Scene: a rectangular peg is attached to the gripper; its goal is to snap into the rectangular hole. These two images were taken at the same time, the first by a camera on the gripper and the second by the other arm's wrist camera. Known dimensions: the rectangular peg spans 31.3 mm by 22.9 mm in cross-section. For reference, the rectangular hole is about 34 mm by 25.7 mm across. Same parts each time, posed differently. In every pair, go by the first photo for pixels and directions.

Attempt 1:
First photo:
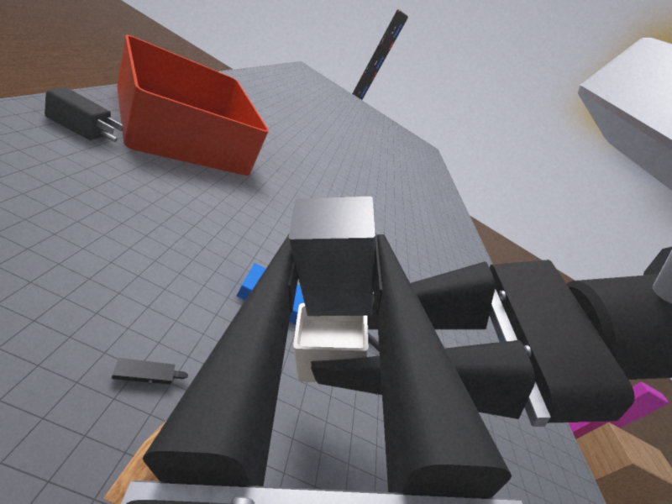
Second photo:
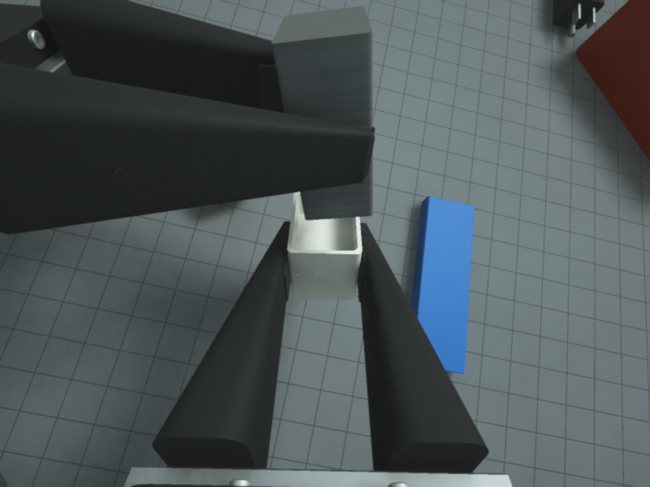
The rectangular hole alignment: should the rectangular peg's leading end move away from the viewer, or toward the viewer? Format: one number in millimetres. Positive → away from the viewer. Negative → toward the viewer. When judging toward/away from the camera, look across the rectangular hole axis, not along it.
-4.4

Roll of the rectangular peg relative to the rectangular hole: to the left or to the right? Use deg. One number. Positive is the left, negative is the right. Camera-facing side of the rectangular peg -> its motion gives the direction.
0

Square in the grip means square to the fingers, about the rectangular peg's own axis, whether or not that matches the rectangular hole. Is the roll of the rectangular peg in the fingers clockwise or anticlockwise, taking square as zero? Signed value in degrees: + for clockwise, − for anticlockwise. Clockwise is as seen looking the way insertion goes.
0
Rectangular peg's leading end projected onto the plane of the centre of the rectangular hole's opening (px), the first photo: (339, 318)
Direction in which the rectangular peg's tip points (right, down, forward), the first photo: [0.06, 0.67, 0.74]
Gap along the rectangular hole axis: 18.4 mm

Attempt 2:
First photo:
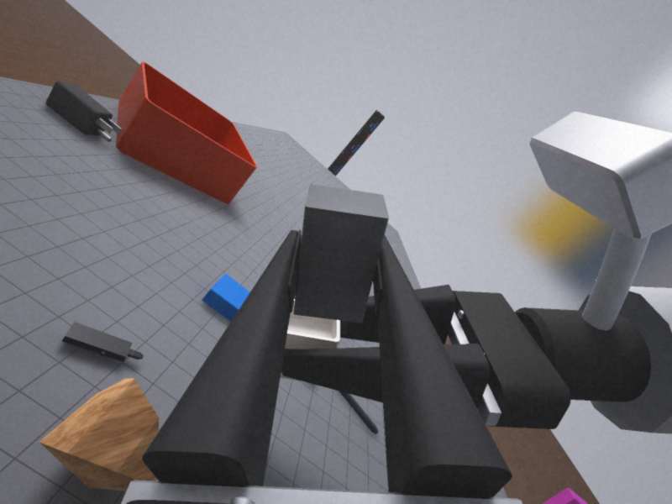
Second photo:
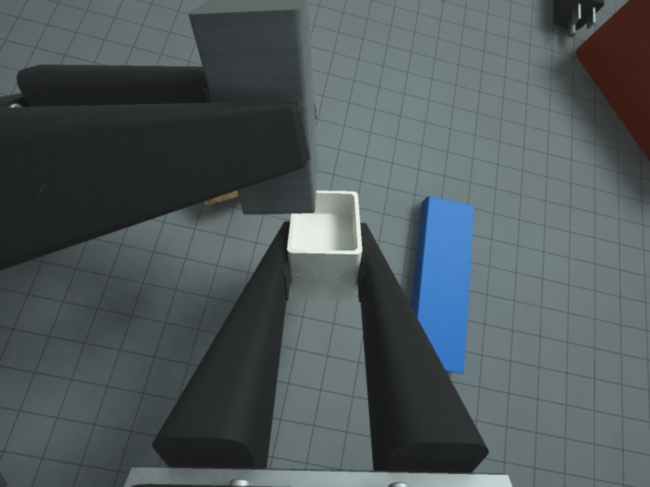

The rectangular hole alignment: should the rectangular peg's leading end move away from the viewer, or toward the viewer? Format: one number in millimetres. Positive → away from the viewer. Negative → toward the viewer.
+13.8

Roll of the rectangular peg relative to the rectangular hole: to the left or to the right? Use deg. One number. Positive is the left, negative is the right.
0

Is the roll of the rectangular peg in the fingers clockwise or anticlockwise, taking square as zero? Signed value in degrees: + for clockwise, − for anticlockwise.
0
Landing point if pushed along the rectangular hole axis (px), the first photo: (319, 339)
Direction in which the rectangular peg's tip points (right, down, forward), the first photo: [-0.15, 0.84, 0.52]
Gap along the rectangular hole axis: 23.7 mm
